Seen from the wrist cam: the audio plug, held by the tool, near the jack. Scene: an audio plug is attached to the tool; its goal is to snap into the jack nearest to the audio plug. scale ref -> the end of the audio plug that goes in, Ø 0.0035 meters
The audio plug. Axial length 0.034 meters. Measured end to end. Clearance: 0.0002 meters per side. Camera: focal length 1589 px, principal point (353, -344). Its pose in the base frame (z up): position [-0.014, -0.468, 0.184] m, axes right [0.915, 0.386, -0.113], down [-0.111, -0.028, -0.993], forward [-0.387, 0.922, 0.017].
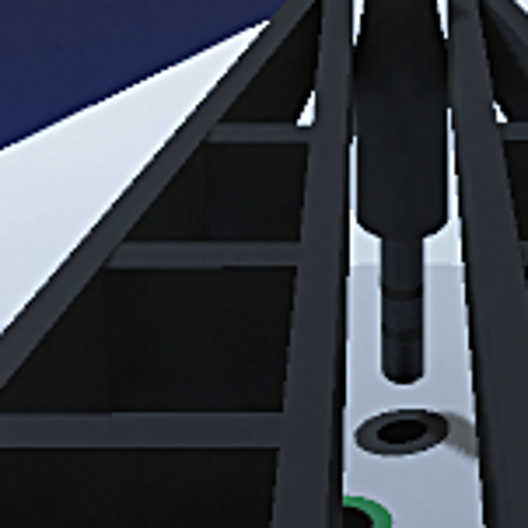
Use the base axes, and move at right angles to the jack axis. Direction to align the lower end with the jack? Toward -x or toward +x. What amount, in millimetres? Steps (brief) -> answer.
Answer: Move to the right ≈ -0.6 mm, along [0.91, 0.41, 0.00]
Move away from the viewer ≈ -4.5 mm, along [-0.41, 0.91, 0.00]
x: -0.6 × 0.91 + -4.5 × -0.41 = 1.3 mm
Answer: +x, 1.3 mm
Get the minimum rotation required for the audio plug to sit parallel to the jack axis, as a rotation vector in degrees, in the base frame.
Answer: [-10, -10, 0]
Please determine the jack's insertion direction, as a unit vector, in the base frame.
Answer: [0.00, 0.00, -1.00]
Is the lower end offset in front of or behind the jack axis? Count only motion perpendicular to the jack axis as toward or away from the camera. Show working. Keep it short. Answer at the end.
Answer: Lower end at (403, 375), jack at (402, 432)
Gap along the axis ≈ 2.3 mm
Pushed straight in, it lands at (406, 404)
Its miss has a component of 27.0 px away from the viewer
Scale that way ≈ 5.95 px/mm
Offset = 27.0 / 5.95 = 4.5 mm
Answer: behind
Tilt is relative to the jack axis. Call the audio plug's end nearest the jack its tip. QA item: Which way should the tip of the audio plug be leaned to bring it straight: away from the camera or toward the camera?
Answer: The tip should be leaned 13° toward the camera.
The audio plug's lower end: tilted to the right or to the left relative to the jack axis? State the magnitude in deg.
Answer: left, 5 degrees
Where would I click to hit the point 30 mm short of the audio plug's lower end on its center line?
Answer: (400, 22)
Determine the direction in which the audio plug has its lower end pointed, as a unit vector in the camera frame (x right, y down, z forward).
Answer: [0.01, 0.98, 0.20]
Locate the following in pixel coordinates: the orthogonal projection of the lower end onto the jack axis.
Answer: (398, 402)
